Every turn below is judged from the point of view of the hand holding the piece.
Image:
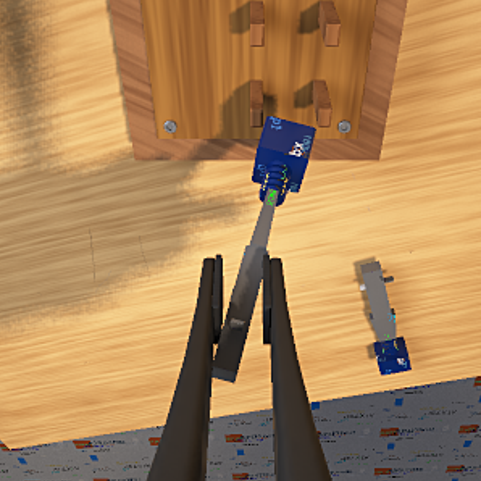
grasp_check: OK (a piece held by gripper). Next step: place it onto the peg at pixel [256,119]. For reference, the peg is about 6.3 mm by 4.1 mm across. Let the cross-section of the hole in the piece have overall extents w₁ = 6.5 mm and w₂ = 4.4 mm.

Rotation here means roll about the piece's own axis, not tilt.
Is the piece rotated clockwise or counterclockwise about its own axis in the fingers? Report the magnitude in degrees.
clockwise, 6 degrees
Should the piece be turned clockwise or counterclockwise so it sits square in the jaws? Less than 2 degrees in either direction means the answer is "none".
counterclockwise
